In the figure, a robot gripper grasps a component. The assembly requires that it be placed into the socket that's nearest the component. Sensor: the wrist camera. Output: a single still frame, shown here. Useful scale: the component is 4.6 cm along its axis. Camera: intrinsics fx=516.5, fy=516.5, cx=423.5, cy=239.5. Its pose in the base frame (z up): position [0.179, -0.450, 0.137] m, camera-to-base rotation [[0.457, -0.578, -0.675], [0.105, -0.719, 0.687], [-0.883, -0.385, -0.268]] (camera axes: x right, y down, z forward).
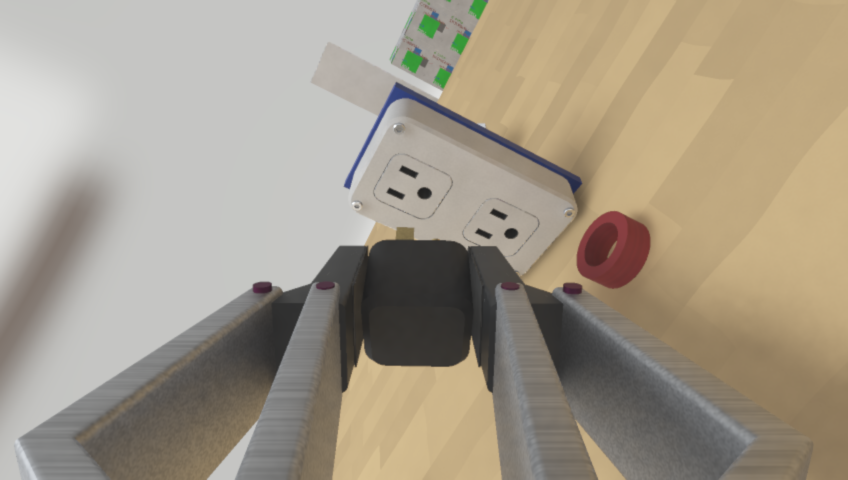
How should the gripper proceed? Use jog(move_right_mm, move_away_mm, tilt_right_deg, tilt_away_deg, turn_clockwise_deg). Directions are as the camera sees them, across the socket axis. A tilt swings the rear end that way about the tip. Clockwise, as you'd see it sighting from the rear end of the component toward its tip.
jog(-4.4, 5.0, -1, 1, 27)
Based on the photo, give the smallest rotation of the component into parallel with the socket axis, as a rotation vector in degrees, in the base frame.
[-1, 0, -1]
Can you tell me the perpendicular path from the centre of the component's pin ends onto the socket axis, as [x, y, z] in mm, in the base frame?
[-6.3, -1.0, 2.0]
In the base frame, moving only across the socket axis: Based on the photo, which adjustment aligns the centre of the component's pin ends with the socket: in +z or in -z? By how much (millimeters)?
+z, 2.0 mm
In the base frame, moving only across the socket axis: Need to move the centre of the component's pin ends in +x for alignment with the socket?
no
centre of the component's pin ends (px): (419, 242)
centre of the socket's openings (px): (412, 187)
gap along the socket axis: 44.1 mm
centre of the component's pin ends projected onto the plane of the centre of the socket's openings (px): (423, 178)
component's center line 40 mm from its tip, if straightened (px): (414, 324)
